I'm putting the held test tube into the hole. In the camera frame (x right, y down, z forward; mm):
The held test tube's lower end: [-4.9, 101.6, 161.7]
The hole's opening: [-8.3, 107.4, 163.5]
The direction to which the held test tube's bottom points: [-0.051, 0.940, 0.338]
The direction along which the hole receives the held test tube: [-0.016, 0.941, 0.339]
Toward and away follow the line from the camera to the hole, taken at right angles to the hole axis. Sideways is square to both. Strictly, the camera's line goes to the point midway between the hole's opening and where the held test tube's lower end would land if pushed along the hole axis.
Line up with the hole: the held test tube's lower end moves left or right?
left

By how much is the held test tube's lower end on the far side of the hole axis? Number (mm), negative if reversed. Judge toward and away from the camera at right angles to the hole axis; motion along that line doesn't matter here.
0.1

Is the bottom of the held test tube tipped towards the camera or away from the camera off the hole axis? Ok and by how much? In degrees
0°
